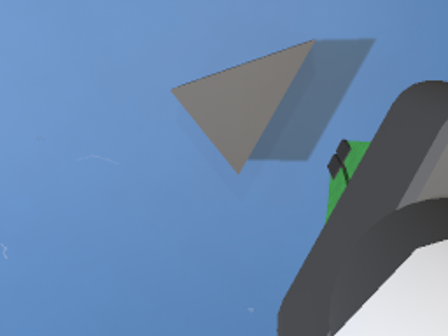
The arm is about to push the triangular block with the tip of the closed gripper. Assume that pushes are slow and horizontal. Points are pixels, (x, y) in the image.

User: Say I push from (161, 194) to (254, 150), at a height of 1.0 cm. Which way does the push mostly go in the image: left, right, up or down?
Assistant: right

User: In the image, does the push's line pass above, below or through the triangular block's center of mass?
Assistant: Below it

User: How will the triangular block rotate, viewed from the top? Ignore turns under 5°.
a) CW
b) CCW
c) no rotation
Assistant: b
